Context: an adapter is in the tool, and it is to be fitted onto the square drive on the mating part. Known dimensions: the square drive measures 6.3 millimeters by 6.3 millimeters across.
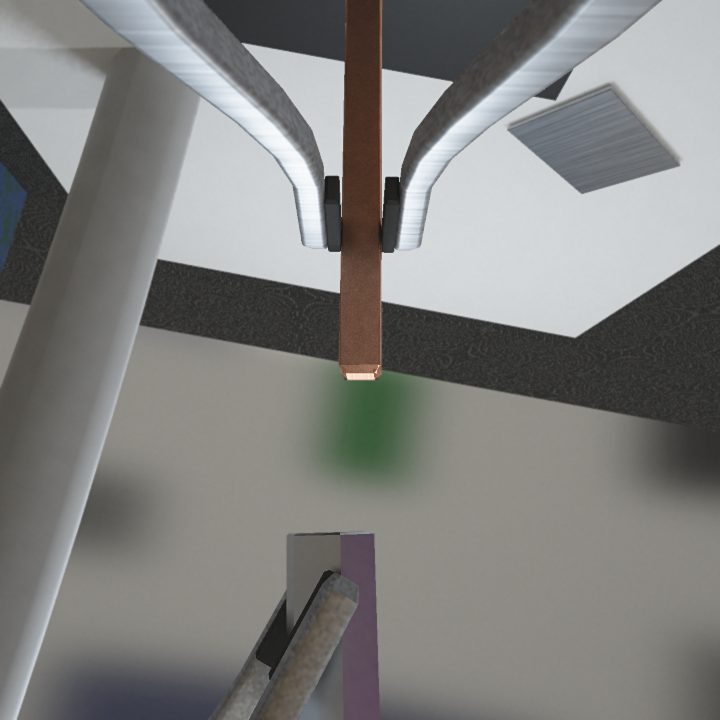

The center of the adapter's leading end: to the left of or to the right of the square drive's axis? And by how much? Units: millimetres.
4 mm left
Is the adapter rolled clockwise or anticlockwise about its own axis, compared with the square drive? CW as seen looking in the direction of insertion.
Clockwise
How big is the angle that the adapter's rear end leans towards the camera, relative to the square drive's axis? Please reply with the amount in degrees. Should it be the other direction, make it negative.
-0.5
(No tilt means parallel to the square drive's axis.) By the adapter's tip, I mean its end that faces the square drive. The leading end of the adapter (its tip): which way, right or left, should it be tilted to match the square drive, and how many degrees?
Right, 2.1°
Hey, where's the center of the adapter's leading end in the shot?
(329, 532)
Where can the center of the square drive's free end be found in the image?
(360, 376)
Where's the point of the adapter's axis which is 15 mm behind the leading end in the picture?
(331, 643)
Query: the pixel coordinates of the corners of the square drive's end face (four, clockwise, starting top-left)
(342, 372), (376, 372), (377, 380), (344, 380)
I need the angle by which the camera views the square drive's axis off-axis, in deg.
76.6
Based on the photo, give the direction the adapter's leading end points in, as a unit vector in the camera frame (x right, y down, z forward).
[-0.03, -0.97, 0.25]
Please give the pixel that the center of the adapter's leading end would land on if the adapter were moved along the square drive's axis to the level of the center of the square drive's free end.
(332, 376)
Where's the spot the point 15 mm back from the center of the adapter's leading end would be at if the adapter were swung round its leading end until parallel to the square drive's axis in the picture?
(327, 644)
